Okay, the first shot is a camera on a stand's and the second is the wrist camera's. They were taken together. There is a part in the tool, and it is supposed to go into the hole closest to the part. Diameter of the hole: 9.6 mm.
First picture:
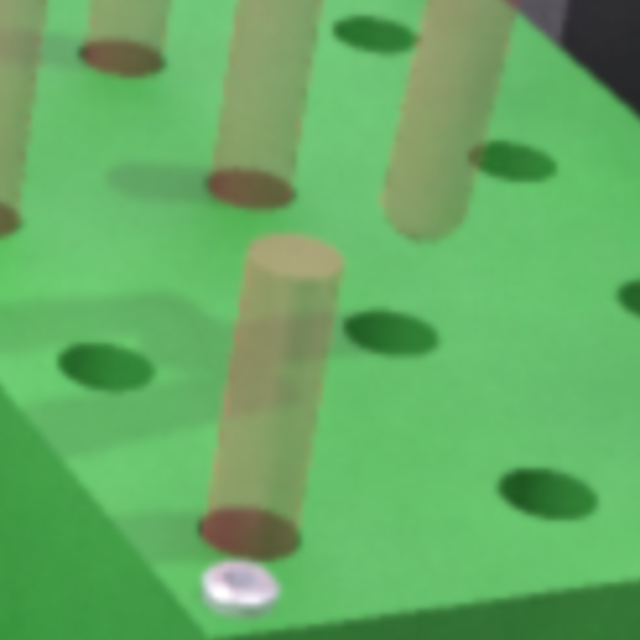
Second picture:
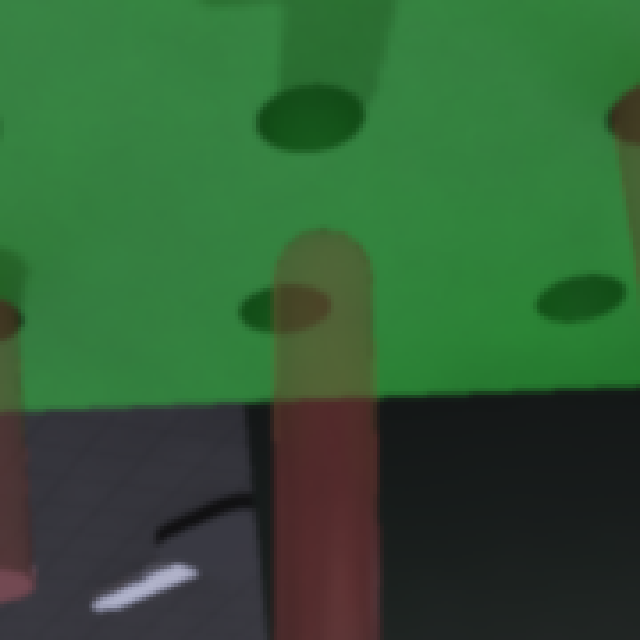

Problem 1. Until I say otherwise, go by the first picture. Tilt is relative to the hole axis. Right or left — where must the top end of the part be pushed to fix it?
It must be pushed to the left.
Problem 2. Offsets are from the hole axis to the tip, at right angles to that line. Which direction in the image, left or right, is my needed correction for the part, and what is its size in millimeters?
Left, 0.8 mm
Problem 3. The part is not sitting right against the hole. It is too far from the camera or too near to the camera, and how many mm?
Too far from the camera, by 0.7 mm.
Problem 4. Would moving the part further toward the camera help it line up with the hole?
Yes
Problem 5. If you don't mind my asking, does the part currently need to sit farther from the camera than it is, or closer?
closer
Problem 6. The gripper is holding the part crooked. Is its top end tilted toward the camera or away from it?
toward
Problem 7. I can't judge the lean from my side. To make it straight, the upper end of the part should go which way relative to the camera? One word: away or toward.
away
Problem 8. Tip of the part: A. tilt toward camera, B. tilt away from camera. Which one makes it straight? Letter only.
A
